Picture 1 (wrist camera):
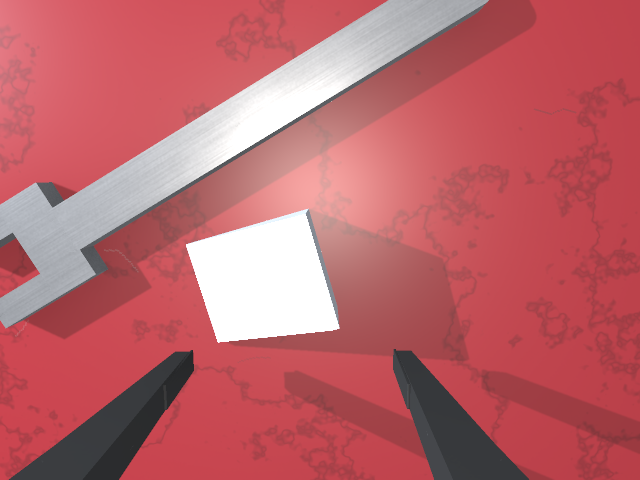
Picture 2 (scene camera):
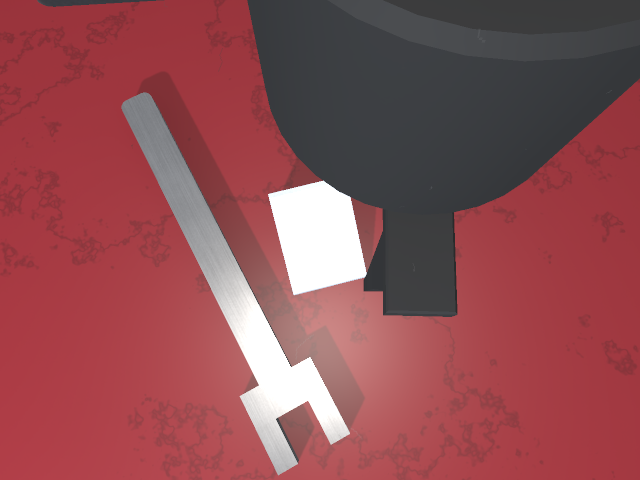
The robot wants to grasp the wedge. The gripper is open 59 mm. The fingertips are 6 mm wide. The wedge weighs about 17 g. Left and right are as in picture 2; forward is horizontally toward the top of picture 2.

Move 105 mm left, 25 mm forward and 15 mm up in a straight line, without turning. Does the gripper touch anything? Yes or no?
No
